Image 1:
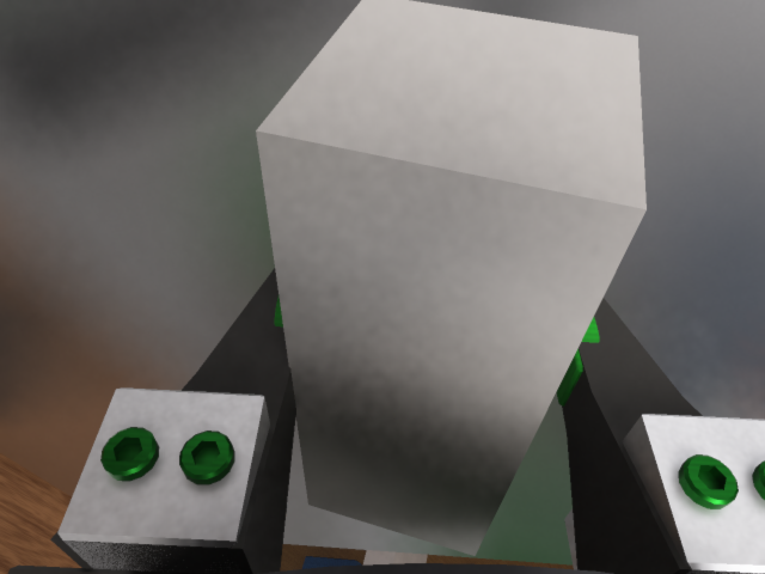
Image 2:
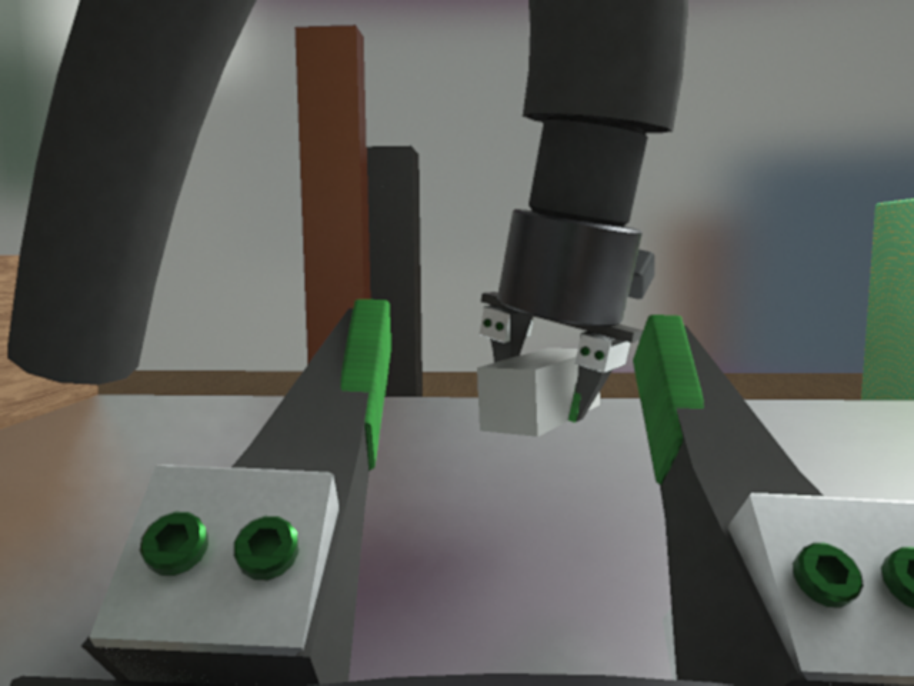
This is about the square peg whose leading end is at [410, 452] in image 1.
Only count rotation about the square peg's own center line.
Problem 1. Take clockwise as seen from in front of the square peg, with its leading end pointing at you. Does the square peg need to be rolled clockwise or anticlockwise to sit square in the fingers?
Clockwise
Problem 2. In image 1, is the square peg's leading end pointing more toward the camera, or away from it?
Away
